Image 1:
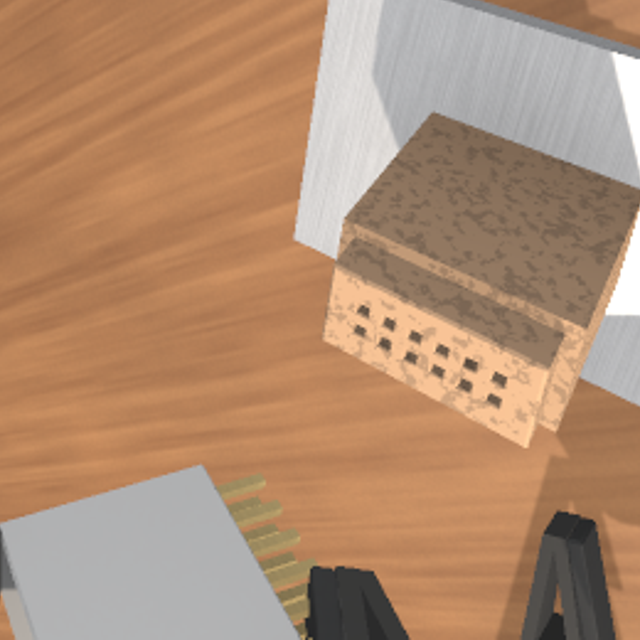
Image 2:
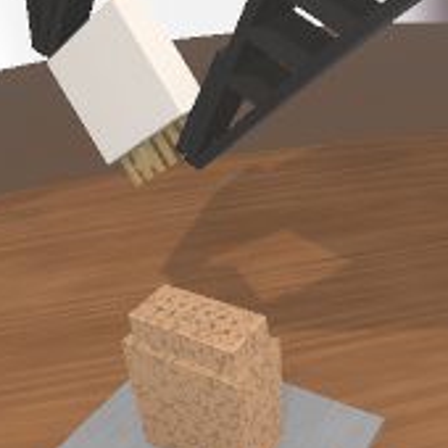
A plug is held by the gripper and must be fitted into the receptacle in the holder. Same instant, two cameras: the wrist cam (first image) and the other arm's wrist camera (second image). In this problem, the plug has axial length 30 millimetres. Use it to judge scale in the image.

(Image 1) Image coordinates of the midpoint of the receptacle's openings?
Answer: [425, 354]
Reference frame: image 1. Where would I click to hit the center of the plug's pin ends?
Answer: [304, 562]
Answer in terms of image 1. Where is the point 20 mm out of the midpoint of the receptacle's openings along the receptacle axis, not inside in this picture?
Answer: [362, 458]
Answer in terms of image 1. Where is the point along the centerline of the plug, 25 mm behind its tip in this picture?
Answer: [80, 638]
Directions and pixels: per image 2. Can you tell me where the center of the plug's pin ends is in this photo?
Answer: [173, 164]
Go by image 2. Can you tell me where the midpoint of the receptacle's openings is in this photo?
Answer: [195, 314]
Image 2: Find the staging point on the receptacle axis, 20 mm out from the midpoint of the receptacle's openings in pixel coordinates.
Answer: [184, 233]
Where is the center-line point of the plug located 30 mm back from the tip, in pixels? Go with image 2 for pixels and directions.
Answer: [91, 28]
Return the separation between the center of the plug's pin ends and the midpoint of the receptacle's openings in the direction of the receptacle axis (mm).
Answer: 35.0 mm
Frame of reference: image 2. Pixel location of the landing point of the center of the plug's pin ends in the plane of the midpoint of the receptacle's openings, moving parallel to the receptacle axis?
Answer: [194, 316]
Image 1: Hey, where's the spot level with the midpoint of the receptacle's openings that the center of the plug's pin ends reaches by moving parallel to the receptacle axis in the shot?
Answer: [425, 359]
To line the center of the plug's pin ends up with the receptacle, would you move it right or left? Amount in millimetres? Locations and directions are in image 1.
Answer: Left, 0.3 mm
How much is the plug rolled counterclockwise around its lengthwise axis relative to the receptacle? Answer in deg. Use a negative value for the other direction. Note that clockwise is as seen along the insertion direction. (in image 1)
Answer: 1.6
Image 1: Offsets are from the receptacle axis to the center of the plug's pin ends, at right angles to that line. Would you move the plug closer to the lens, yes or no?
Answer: Yes
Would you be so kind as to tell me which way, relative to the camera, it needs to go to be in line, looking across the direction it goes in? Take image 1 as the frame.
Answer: Toward the camera
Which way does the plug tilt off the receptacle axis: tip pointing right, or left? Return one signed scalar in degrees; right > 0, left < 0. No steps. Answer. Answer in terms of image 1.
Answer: 31.4
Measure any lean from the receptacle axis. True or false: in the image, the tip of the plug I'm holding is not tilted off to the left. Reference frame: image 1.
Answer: True
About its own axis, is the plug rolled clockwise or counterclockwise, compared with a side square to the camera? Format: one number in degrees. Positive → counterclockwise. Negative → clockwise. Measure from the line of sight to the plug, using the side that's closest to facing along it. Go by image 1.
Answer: 31.7
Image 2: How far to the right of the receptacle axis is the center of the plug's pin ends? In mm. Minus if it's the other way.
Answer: -0.4
